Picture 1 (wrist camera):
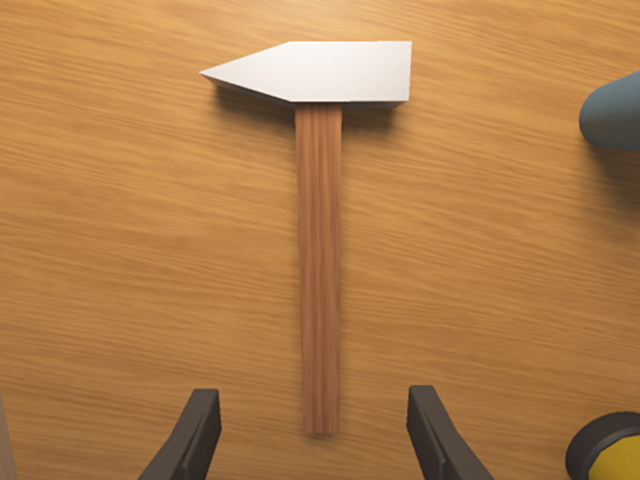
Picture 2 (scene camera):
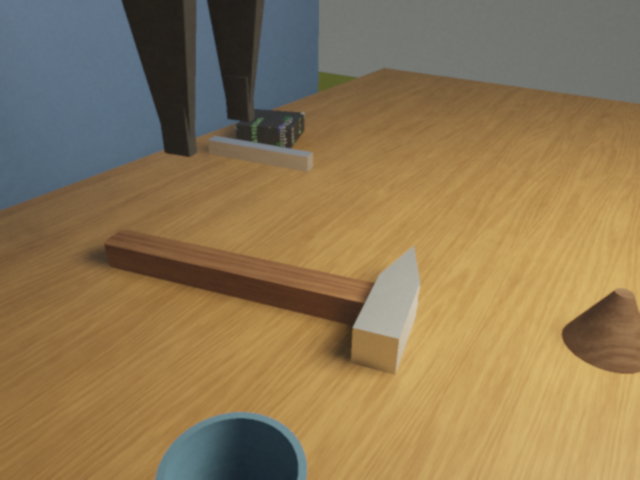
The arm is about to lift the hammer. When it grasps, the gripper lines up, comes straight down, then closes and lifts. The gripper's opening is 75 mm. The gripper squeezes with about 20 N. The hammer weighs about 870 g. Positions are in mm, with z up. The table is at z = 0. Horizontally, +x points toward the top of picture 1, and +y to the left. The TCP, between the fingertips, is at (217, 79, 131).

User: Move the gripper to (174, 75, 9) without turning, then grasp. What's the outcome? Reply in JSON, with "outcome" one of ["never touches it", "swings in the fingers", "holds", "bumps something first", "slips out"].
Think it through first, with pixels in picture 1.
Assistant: Open fingertips: (271, 344) and (366, 342)
Their height above the table: 9 mm
Way in: clear.
The fingers overlap it by 15 mm from their tips.
Width at the pads: 28 mm
Once gripped, the pads press on it head-on.
Weight: about 870 g
Center of mass: (324, 105), 174 mm horizontally from the middle of where it's gripped
That's more twist than the pads can resist.
Answer: {"outcome": "swings in the fingers"}
